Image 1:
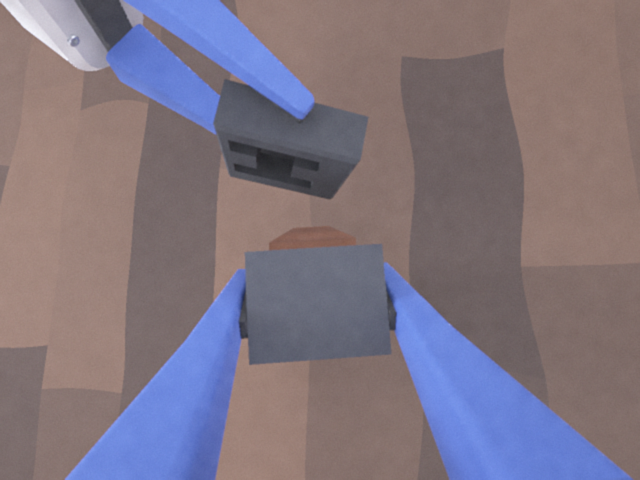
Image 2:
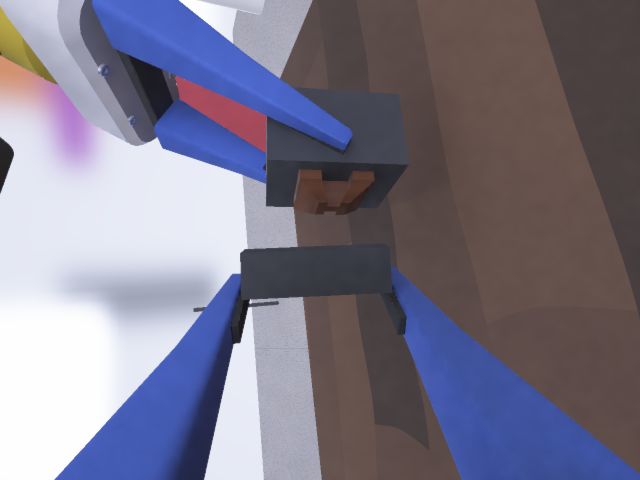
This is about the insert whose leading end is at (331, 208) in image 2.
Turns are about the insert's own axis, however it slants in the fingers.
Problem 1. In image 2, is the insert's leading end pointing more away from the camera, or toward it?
Toward
